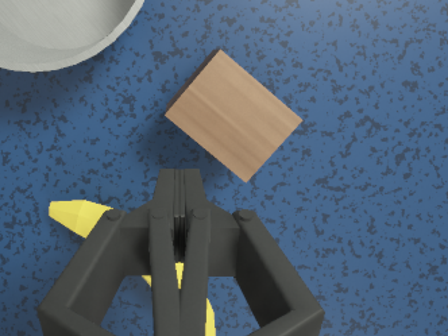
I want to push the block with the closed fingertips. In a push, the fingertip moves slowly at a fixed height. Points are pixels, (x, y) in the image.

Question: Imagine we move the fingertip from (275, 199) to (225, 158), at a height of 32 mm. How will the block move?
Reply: It slides, and turns clockwise by about 30° (seen from above).
